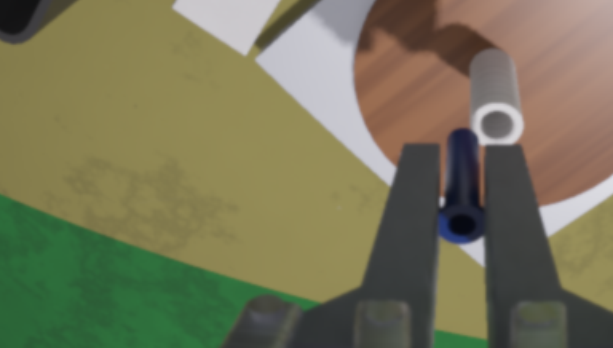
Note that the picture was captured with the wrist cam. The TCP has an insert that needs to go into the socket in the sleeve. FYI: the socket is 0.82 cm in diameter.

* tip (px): (463, 141)
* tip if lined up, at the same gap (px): (497, 141)
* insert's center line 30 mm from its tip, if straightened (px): (462, 222)
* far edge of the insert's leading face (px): (463, 155)
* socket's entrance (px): (496, 126)
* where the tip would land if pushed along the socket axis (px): (463, 125)
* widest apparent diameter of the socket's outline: 34 px
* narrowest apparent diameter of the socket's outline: 29 px
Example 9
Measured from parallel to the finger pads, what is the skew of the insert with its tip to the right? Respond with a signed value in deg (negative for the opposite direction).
0
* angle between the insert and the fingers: 10 degrees
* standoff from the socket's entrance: 7.0 mm
